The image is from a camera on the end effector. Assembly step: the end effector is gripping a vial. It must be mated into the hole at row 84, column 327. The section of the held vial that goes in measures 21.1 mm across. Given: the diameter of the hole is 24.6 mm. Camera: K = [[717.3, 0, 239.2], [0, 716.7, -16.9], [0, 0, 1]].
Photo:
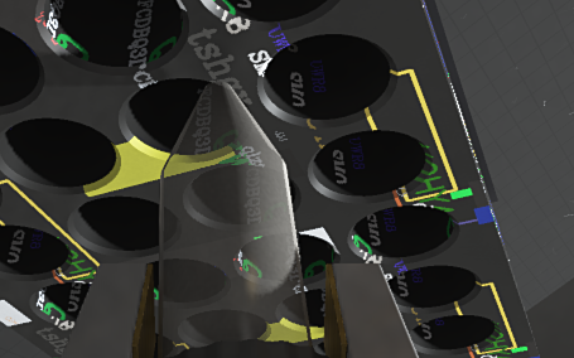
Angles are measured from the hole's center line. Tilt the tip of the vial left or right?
Right
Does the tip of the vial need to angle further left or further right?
Further right
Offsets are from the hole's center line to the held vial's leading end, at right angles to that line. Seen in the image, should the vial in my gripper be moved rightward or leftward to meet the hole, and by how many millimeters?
Rightward, 20.7 mm
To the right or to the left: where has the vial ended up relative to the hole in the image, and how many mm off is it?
To the left, 20.7 mm
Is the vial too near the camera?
Yes
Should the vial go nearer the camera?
No
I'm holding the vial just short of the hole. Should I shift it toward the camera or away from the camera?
I should shift it away from the camera.
